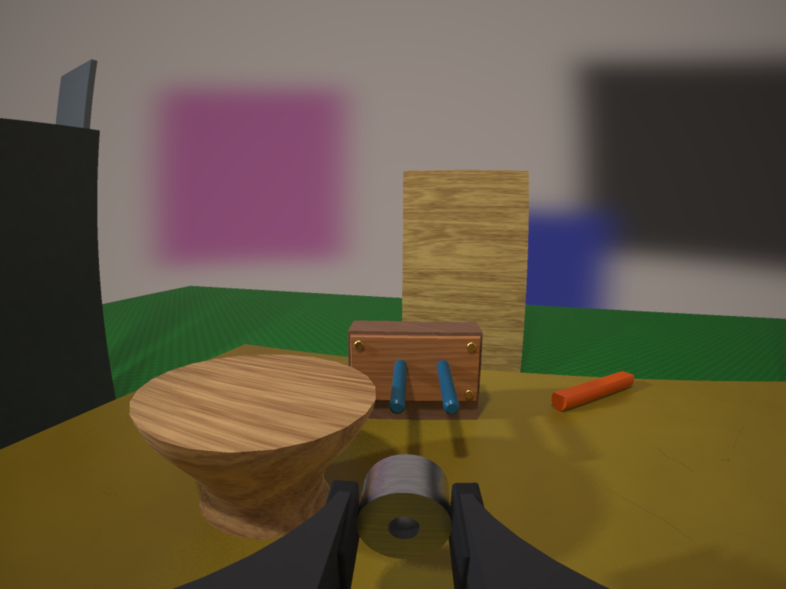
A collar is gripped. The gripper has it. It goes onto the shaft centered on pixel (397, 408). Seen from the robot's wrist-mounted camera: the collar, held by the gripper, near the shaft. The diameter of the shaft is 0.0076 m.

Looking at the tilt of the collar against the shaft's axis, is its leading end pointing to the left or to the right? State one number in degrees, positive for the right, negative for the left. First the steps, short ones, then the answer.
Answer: Leading end at [406, 487]
10 mm back along its center line: [405, 510]
If it were straight, that would be at [405, 508]
The difference has a component of 0.5 px to the left
At about 3.82 px/mm, that's 0.5 / 3.82 = 0.1 mm
Its tail end leans asin(0.1 / 10) = 1° that way, so its leading end points to the right
Answer: 1
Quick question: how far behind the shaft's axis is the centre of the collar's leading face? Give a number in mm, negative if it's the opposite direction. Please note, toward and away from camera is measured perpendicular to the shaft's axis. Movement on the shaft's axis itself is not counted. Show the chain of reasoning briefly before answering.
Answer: Leading end at [406, 487], shaft at [397, 408]
Gap along the axis ≈ 84.1 mm
Pushed straight on, it lands at [409, 383]
Its miss has a component of 25.1 px toward the viewer
Scale that way ≈ 1.96 px/mm
Offset = 25.1 / 1.96 = 12.8 mm
Answer: -12.8
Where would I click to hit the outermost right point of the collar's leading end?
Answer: [448, 489]
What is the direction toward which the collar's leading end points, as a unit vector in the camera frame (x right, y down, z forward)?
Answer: [0.06, -0.21, 0.98]
